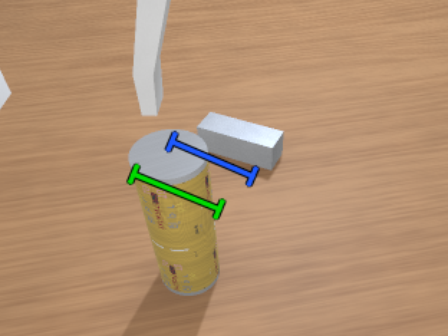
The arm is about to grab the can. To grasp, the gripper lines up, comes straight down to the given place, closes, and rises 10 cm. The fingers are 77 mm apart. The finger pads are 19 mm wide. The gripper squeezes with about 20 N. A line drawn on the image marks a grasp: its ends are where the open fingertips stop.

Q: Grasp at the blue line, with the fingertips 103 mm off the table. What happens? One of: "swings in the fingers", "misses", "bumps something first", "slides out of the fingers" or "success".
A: misses
